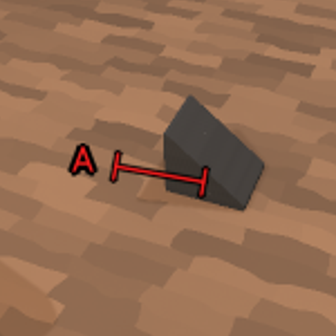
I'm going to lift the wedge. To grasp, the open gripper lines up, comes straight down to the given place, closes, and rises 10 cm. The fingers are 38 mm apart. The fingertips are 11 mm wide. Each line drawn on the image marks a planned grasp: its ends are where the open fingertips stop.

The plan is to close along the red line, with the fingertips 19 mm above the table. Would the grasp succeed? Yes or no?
No
